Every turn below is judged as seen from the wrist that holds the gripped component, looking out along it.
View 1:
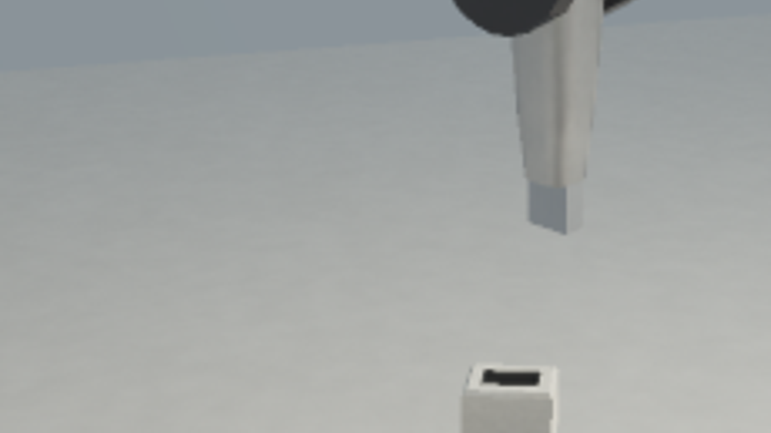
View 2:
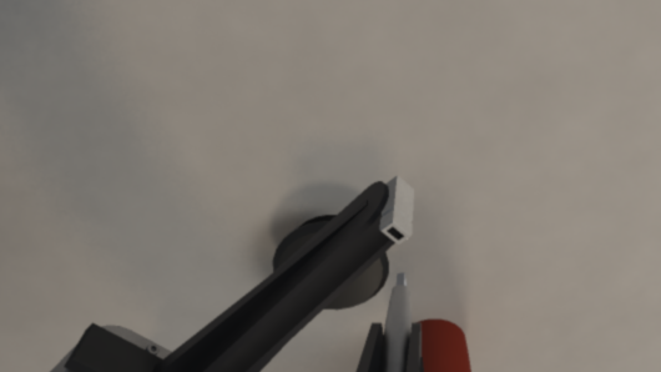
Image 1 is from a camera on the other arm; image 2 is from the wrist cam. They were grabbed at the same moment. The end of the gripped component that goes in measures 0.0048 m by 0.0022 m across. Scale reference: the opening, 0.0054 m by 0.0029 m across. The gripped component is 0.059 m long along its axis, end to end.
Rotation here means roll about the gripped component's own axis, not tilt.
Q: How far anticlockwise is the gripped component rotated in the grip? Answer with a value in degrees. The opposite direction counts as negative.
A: 4.8
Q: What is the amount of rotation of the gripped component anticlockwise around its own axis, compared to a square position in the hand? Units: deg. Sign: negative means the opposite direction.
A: 4.8
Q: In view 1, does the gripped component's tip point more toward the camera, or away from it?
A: Away
